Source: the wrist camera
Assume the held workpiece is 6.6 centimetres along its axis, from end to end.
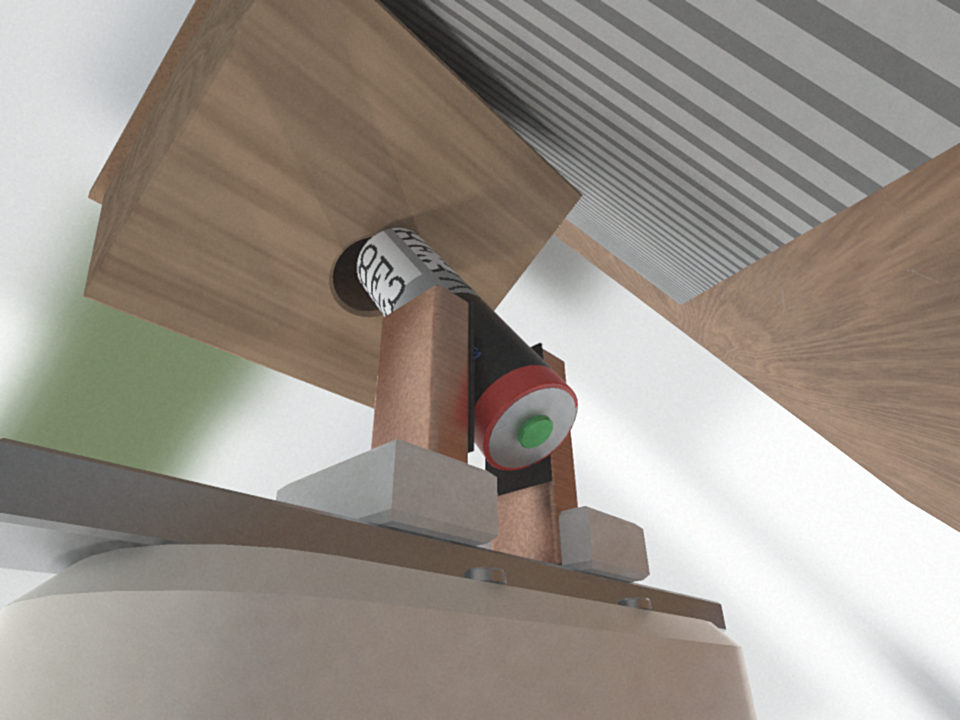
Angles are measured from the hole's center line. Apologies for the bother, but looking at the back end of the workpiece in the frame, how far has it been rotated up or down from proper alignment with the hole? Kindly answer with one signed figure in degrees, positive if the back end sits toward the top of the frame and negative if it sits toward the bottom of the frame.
-2.0°
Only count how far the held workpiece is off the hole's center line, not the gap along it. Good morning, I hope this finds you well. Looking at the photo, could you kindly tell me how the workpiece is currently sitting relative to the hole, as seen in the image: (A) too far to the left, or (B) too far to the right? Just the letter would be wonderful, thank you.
B
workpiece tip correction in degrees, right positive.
2.5
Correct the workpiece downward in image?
Yes
